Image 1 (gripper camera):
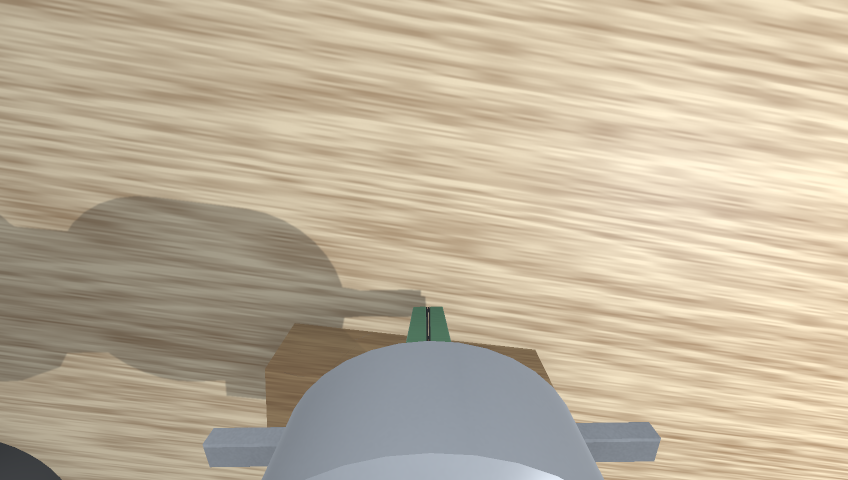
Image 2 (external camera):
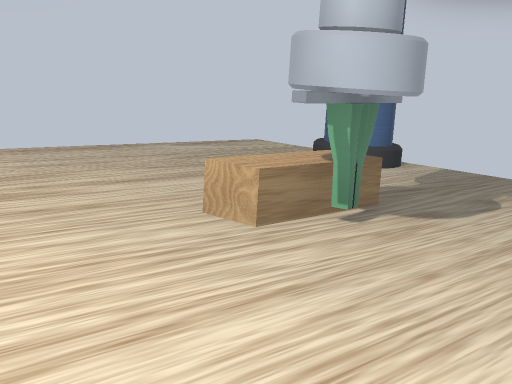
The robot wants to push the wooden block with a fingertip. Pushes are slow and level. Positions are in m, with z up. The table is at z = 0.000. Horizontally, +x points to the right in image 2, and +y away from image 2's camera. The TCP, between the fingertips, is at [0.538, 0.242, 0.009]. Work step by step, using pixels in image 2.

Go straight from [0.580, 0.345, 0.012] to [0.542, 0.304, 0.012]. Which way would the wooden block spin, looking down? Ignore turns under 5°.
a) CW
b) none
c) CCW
Center of mass: [298, 183]
Path: [383, 178] to [339, 183]
The line of the push goes through the center of mass.
That leaves almost no lever to turn it.
Answer: b
